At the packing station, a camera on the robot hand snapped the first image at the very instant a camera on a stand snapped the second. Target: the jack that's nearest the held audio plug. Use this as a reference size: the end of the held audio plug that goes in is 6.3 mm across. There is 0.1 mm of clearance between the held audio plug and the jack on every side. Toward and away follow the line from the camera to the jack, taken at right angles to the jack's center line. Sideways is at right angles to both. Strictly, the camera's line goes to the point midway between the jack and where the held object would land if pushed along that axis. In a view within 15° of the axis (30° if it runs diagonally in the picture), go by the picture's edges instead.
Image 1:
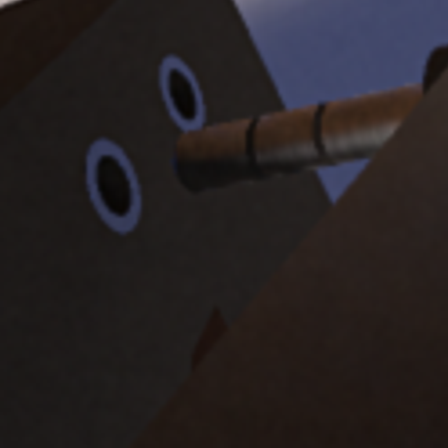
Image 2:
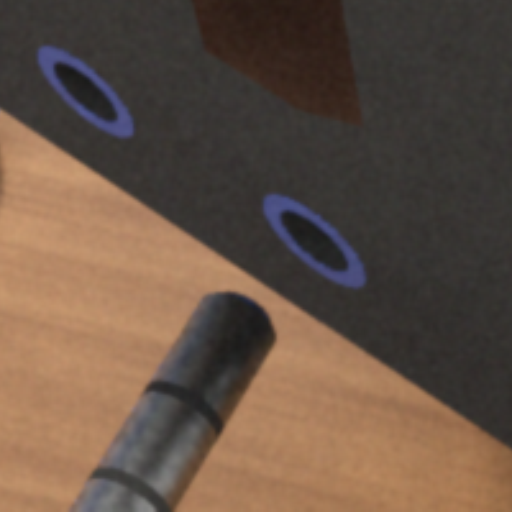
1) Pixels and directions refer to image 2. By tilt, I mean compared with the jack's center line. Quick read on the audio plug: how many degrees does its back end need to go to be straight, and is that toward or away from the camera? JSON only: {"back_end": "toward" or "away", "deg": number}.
{"back_end": "away", "deg": 9}
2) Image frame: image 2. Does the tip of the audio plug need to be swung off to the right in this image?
Yes.
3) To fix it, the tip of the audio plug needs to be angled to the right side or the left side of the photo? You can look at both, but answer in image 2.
It needs to be angled to the right side.
